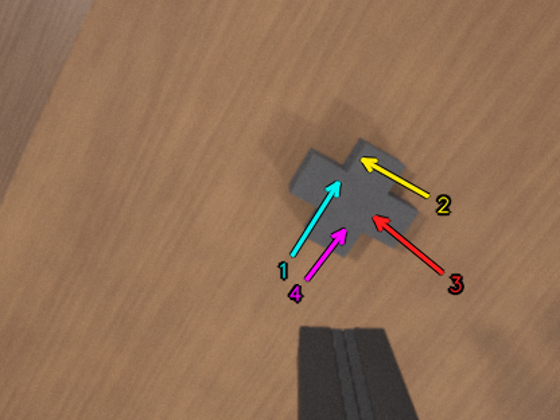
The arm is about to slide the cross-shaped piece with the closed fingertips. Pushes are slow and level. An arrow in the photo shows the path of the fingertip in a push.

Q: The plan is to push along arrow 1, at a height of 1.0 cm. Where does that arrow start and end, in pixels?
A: From [292, 254] to [337, 183]

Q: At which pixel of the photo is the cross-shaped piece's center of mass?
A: [352, 197]

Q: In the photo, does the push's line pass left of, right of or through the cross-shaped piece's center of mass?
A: Left of it

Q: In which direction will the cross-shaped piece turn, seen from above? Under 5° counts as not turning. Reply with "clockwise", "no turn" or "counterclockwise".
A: clockwise
